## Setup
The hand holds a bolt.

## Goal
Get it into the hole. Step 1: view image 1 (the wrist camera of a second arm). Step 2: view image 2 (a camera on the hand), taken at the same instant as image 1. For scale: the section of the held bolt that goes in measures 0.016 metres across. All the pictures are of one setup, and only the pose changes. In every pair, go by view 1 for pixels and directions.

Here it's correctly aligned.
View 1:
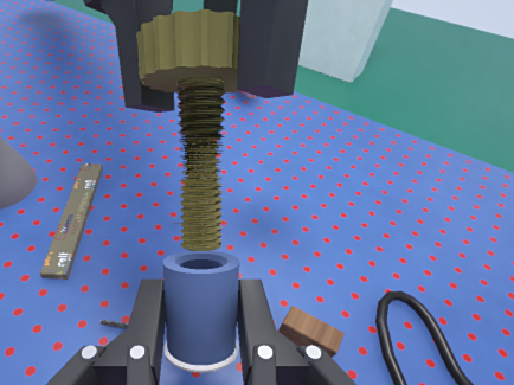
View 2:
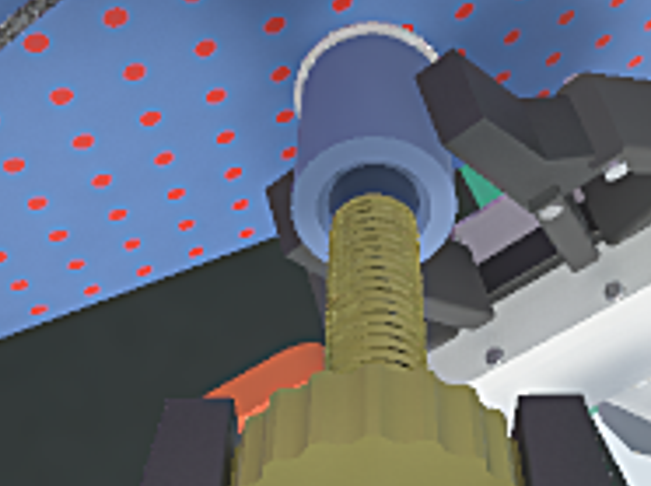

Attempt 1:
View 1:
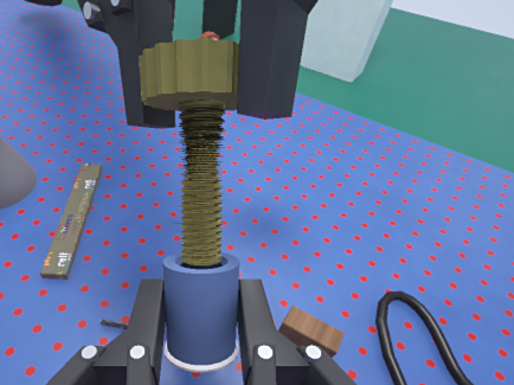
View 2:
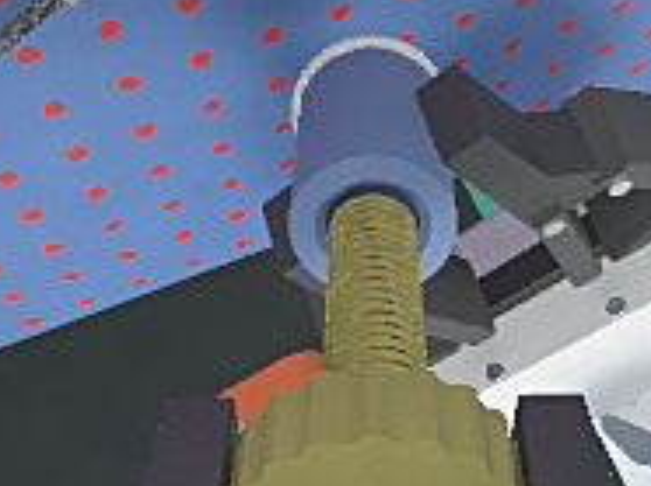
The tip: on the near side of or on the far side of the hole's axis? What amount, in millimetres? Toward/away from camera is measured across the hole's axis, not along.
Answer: 0.1 mm to the far side

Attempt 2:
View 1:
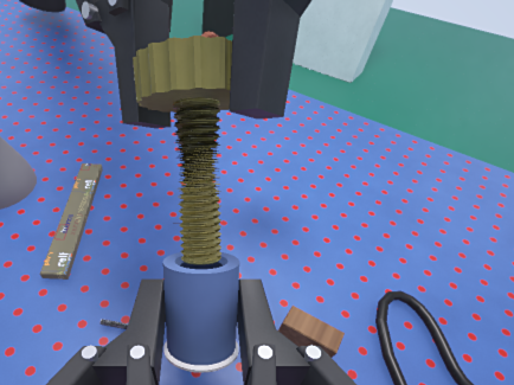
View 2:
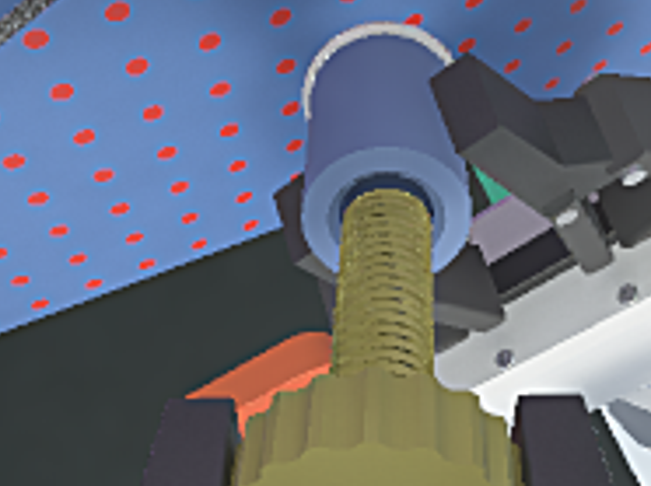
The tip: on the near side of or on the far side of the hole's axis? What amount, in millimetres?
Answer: 0.2 mm to the near side

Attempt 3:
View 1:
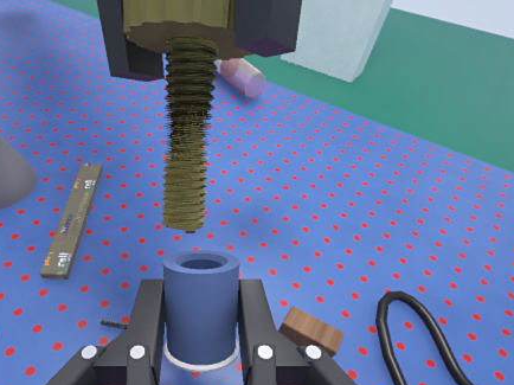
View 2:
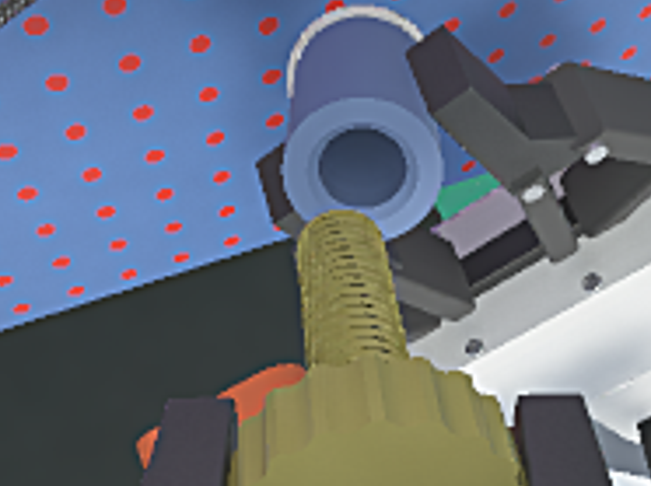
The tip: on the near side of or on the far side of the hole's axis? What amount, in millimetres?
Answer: 2.1 mm to the near side
